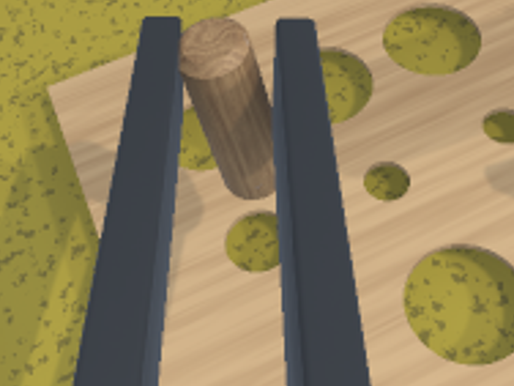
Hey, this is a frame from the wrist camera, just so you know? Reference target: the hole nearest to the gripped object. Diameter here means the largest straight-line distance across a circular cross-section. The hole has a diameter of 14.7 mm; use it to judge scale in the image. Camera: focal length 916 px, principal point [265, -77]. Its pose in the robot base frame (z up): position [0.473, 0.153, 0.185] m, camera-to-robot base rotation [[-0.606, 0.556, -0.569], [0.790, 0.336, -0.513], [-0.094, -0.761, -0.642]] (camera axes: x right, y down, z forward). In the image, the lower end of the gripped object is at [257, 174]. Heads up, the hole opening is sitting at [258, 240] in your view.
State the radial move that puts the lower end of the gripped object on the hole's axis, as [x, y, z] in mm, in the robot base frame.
[-4.2, -7.3, 0.0]
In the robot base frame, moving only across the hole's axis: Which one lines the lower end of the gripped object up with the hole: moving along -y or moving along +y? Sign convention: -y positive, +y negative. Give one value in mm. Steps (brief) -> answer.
Move right ≈ -2.0 mm, along [-0.73, 0.69, 0.00]
Move farther from the camera ≈ 8.2 mm, along [-0.69, -0.73, 0.00]
y: -2.0 × 0.69 + 8.2 × -0.73 = -7.4 mm
Answer: 7.4
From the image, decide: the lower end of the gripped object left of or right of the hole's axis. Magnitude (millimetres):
Right, 2.0 mm
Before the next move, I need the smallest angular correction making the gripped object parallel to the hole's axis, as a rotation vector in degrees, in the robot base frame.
[-3, -5, 0]
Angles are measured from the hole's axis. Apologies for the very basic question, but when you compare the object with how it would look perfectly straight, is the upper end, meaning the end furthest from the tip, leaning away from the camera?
No
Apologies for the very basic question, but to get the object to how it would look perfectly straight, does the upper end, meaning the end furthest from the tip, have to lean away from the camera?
Yes
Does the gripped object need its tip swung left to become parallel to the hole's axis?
Yes
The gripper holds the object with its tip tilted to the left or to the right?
The tip is tilted to the right.
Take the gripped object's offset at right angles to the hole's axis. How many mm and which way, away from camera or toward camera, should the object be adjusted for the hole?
8.2 mm away from the camera.
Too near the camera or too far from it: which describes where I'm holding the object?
Too near the camera.
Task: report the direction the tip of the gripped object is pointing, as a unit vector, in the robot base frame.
[-0.09, 0.05, -0.99]
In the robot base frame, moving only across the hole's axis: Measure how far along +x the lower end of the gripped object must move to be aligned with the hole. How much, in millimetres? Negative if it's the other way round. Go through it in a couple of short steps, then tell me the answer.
Move right ≈ -2.0 mm, along [-0.73, 0.69, 0.00]
Move farther from the camera ≈ 8.2 mm, along [-0.69, -0.73, 0.00]
x: -2.0 × -0.73 + 8.2 × -0.69 = -4.2 mm
Answer: -4.2
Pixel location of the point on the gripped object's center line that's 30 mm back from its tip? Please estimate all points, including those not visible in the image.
[221, 73]
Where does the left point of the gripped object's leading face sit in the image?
[233, 180]
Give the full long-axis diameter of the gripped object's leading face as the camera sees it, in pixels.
49 px
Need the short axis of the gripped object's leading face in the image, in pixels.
42 px
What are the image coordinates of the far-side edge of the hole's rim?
[253, 210]
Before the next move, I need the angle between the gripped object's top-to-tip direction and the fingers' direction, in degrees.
72°
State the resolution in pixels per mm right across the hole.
4.7
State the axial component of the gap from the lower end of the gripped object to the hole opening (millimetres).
35.0 mm
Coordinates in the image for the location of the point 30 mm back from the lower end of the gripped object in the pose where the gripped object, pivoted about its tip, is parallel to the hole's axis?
[238, 65]
